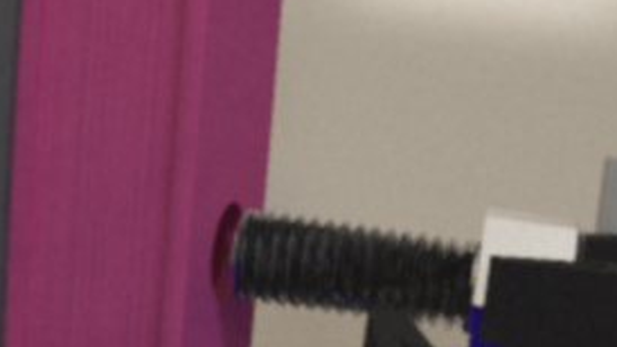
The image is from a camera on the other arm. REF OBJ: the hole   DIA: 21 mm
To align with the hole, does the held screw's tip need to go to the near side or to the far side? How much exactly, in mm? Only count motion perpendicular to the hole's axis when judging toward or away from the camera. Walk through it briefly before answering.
Tip at (240, 253), hole at (228, 251)
Gap along the axis ≈ 2.3 mm
Pushed straight in, it lands at (230, 252)
Its miss has a component of 1.7 px to the far side
Scale that way ≈ 1.49 px/mm
Offset = 1.7 / 1.49 = 1.1 mm
=> 1.1 mm to the near side
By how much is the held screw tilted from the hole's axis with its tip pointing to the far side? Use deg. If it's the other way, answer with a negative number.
-4
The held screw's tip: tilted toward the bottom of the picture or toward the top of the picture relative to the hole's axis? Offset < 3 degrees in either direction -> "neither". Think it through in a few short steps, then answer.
Tip at (240, 253)
30 mm back along its center line: (380, 273)
If it were straight, that would be at (379, 274)
The difference has a component of 1.4 px toward the top of the picture
At about 4.9 px/mm, that's 1.4 / 4.9 = 0.3 mm
Its rear end leans asin(0.3 / 30) = 1° that way, so its tip points toward the bottom of the picture
=> neither
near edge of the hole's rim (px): (212, 249)
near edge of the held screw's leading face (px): (229, 252)
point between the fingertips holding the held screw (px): (488, 280)
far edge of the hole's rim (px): (243, 253)
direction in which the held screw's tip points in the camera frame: [-0.94, -0.15, 0.30]
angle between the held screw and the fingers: 0 degrees
